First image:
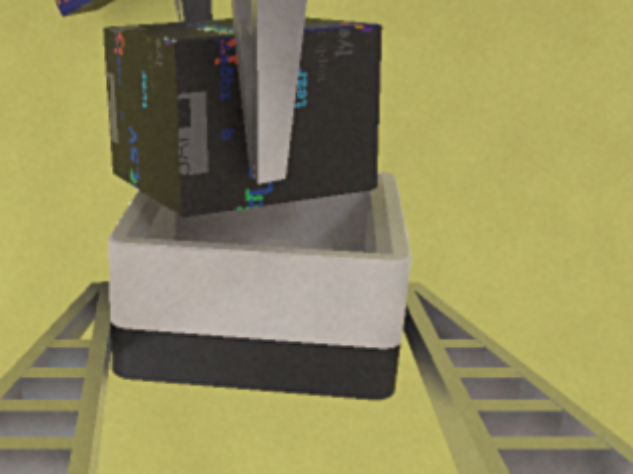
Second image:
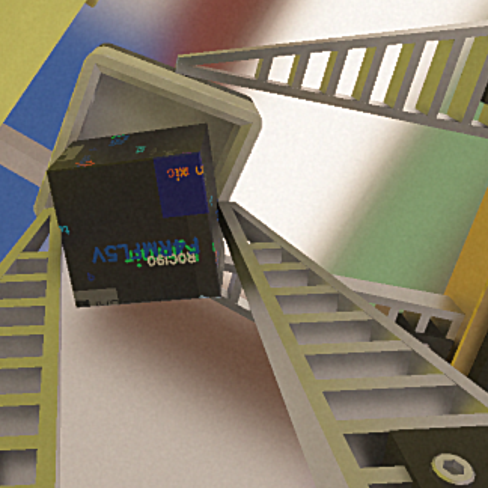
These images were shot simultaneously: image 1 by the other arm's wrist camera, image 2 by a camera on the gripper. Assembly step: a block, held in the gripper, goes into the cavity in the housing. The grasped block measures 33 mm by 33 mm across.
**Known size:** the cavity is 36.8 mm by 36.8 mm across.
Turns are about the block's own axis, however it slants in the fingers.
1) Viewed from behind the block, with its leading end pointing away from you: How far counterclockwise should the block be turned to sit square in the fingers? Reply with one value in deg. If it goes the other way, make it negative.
-9
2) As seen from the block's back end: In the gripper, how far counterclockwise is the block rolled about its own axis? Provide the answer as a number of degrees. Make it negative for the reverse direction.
9
